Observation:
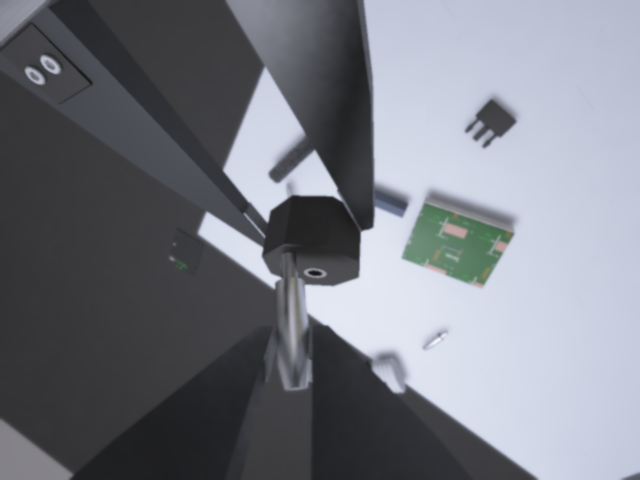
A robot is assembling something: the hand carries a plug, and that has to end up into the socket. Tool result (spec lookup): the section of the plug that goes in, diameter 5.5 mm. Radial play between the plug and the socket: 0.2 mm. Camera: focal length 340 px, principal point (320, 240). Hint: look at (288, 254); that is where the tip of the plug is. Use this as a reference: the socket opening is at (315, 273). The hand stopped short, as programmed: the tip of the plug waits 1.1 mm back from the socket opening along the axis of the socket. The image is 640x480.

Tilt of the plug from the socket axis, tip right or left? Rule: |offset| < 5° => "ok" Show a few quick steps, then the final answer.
Tip at (288, 254)
30 mm back along its center line: (293, 340)
If it were straight, that would be at (274, 341)
The difference has a component of 18.2 px right
At about 3.26 px/mm, that's 18.2 / 3.26 = 5.6 mm
Its tail end leans asin(5.6 / 30) = 11° that way, so its tip points left
Answer: left

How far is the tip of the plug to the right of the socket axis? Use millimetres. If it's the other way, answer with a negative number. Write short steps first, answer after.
Tip at (288, 254), socket at (315, 273)
Gap along the axis ≈ 1.1 mm
Pushed straight in, it lands at (288, 251)
Its miss has a component of 29.2 px left
Scale that way ≈ 2.68 px/mm
Offset = 29.2 / 2.68 = 10.9 mm
Answer: -10.9

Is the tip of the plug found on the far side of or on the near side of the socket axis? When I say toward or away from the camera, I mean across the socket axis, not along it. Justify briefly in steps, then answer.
Tip at (288, 254), socket at (315, 273)
Gap along the axis ≈ 1.1 mm
Pushed straight in, it lands at (288, 251)
Its miss has a component of 18.3 px to the near side
Scale that way ≈ 1.11 px/mm
Offset = 18.3 / 1.11 = 16.5 mm
Answer: near side
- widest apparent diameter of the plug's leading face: 11 px
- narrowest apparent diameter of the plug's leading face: 5 px
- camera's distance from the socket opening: 13.5 cm
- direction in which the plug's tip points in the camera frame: [-0.10, -0.87, 0.48]
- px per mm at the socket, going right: 2.5
